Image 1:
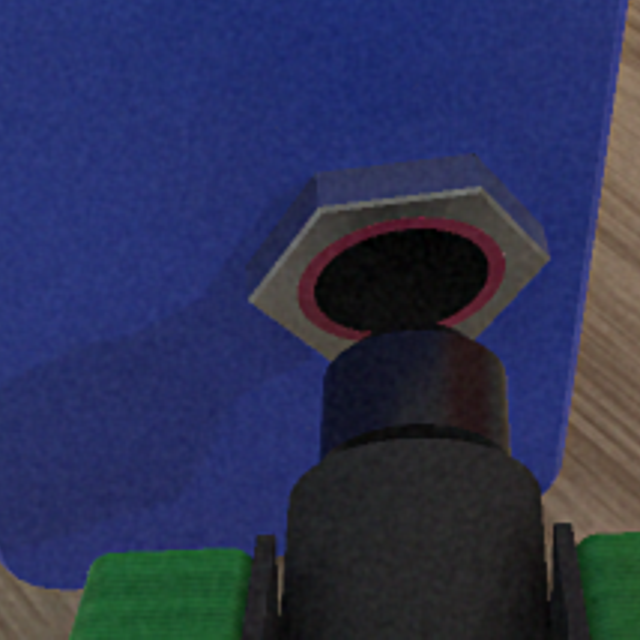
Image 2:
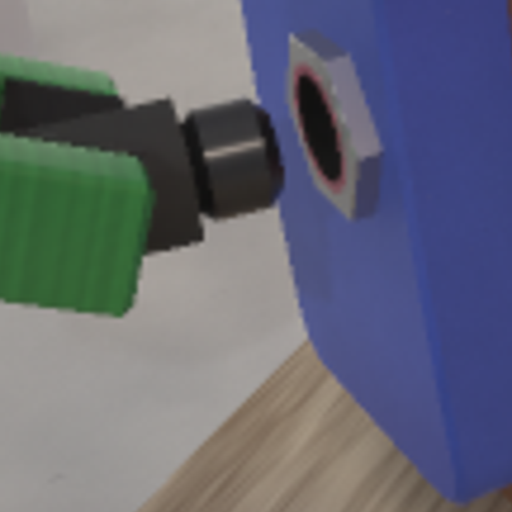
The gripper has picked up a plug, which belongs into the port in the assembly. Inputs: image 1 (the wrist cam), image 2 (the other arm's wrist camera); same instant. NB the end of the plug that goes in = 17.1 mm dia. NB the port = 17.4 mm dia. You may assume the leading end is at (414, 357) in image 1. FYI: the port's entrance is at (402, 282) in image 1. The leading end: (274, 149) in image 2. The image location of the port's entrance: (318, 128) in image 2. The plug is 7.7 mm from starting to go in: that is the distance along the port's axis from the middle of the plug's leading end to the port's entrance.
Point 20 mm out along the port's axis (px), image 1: (432, 477)
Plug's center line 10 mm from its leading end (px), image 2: (211, 164)
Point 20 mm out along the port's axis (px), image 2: (197, 165)
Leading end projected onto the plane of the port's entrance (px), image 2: (320, 135)
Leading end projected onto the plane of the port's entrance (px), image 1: (404, 288)
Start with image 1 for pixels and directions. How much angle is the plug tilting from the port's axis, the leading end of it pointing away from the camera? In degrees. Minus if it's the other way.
+1
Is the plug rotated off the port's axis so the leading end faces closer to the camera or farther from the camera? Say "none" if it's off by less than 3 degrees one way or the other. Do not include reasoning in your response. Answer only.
none
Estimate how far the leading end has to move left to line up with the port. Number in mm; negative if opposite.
+0.1
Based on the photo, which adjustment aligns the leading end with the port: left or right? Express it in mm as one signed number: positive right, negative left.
-0.1
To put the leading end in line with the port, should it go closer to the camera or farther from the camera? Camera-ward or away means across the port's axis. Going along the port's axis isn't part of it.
Closer
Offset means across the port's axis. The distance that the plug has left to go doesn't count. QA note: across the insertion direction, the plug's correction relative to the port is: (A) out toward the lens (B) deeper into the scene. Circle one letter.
A
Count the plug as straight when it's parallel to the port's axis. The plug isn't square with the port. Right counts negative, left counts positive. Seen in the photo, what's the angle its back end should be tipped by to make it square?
-7°
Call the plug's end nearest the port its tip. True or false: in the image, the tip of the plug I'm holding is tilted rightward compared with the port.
True
